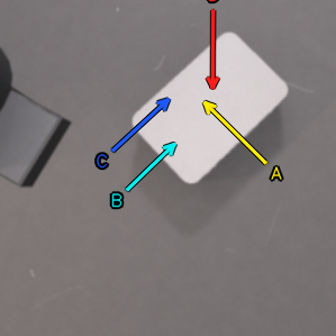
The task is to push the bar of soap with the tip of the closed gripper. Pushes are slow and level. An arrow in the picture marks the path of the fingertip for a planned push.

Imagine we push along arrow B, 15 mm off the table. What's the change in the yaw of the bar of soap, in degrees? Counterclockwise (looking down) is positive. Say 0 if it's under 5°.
0
